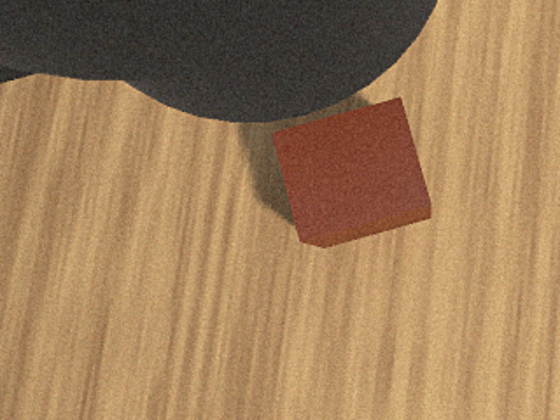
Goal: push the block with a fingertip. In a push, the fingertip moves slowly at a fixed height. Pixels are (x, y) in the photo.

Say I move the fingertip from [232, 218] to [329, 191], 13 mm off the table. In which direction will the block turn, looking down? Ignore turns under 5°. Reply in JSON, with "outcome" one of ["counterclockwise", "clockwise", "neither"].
{"outcome": "neither"}
